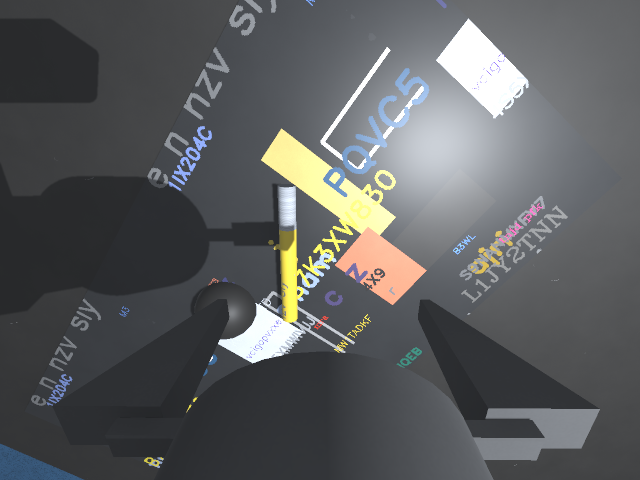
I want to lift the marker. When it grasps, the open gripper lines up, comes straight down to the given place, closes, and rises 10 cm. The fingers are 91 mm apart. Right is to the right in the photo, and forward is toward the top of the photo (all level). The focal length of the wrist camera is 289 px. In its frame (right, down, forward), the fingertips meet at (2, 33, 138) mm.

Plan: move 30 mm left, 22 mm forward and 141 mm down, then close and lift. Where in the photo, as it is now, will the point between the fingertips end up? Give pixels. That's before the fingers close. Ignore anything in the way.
(290, 196)

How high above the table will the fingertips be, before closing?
5 mm

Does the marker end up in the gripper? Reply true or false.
true
